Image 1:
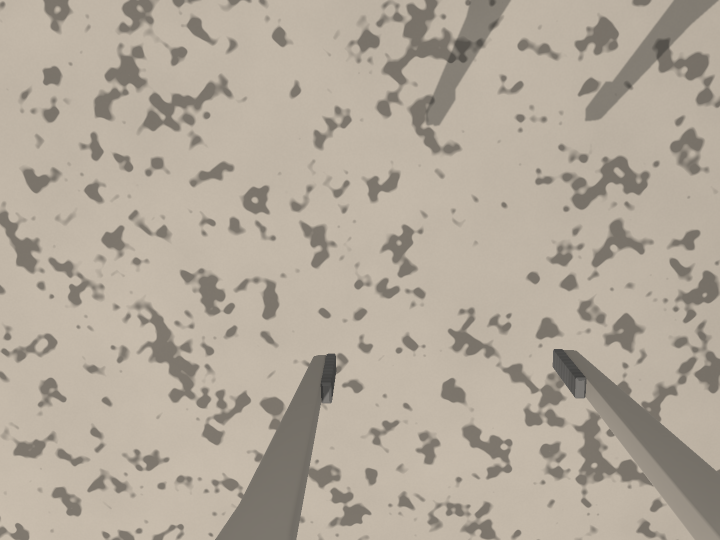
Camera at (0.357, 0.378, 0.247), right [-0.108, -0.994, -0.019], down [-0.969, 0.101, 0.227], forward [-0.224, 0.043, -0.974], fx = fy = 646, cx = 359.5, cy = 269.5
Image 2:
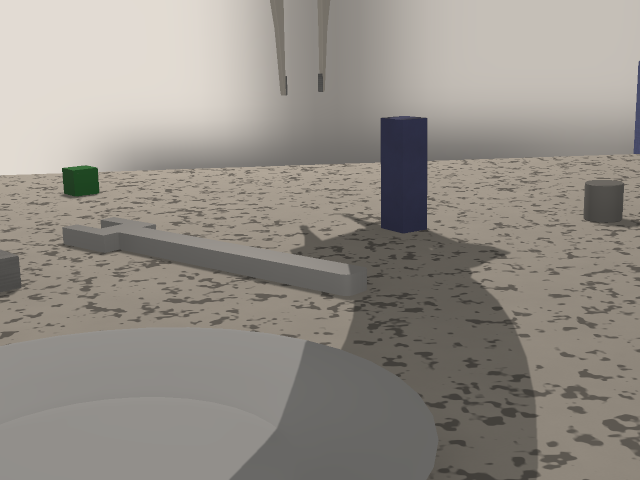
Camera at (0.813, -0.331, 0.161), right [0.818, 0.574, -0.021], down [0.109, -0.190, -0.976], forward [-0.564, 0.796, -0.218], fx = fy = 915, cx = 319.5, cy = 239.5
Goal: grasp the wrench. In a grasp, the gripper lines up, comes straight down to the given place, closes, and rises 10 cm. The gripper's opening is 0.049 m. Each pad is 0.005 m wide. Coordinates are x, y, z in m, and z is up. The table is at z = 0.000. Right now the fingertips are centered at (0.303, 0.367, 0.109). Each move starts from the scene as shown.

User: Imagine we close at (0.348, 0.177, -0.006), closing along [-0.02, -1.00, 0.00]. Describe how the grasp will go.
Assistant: A finger hits the wrench on the way in.

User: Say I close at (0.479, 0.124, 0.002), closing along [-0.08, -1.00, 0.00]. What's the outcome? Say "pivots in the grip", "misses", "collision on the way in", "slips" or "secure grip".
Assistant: collision on the way in

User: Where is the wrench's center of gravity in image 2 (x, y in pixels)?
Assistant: (194, 250)

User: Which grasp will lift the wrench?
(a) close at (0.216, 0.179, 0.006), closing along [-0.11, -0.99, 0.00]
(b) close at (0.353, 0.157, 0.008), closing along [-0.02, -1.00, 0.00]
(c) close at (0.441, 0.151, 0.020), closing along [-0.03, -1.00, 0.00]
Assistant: (b)

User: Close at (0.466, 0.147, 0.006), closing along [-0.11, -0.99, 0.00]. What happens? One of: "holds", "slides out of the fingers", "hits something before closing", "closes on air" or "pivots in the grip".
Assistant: pivots in the grip

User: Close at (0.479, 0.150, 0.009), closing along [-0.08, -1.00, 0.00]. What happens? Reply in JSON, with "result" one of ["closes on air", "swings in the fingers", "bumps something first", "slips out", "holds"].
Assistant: {"result": "swings in the fingers"}

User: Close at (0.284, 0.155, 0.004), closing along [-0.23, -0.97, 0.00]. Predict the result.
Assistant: It swings in the fingers, since they grip too far from its center of mass.
